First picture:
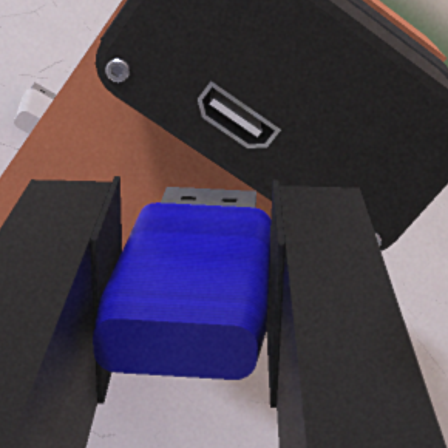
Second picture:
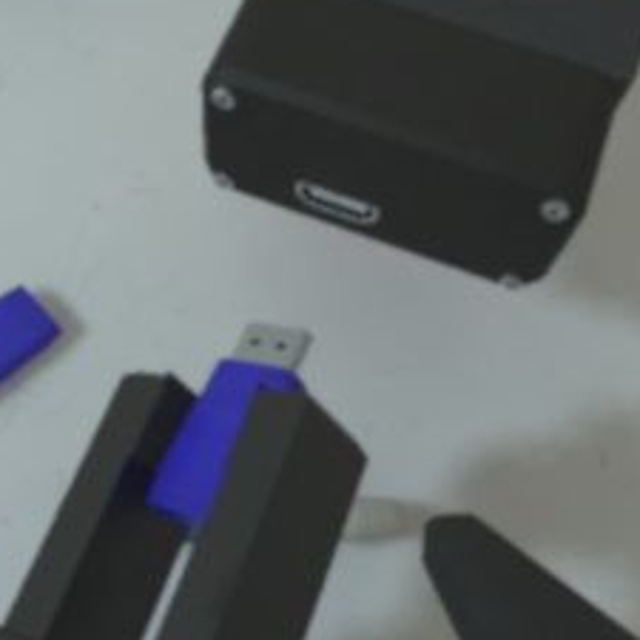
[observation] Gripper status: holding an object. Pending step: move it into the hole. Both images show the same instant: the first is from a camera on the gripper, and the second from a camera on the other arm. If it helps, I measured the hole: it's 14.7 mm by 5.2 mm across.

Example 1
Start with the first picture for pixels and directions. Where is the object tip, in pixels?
[211, 201]

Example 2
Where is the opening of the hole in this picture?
[235, 119]

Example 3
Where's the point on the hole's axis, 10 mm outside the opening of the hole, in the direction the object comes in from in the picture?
[235, 139]

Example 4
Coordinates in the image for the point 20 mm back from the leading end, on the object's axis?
[196, 263]

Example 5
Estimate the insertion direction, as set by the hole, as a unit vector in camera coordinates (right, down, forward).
[-0.01, -0.33, 0.94]

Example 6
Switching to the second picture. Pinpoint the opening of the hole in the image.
[336, 204]

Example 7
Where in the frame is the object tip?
[283, 331]

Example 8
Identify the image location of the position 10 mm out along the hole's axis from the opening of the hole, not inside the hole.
[319, 246]

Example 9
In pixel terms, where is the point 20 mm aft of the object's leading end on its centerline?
[236, 423]

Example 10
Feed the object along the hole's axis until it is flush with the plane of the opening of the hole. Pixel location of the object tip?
[331, 217]

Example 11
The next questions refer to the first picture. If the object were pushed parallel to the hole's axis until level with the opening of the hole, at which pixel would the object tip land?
[216, 138]

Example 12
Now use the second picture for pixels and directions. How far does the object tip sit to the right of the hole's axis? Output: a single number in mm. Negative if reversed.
0

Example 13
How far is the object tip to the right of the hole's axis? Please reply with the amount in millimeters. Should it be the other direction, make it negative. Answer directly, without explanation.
0

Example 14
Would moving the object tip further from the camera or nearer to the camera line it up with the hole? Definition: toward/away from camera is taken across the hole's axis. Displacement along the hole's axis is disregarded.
Nearer

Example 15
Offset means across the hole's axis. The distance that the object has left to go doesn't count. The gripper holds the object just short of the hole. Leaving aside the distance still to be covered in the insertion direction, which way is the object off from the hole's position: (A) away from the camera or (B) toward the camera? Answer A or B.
A

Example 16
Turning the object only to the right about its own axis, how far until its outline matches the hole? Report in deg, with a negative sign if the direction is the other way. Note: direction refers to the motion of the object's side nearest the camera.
35

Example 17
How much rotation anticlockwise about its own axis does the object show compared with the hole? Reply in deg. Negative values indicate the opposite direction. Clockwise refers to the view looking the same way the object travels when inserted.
35

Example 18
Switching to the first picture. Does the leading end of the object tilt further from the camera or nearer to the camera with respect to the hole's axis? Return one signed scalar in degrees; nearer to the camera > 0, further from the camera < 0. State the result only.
-2

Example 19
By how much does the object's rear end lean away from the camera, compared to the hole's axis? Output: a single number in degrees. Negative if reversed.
-2
